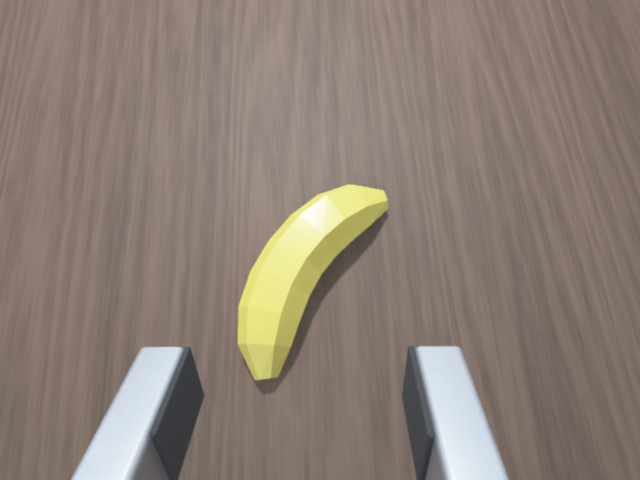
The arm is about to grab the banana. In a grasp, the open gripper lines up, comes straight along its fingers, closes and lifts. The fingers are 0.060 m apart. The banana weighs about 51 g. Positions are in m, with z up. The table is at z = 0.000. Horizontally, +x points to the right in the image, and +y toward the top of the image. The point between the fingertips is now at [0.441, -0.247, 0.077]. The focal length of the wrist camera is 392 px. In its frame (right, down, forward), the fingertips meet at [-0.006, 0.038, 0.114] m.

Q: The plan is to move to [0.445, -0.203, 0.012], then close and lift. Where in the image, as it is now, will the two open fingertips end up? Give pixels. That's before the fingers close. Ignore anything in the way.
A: [259, 272] and [384, 271]

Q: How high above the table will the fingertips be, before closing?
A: 0.012 m

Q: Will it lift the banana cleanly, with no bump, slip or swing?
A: No
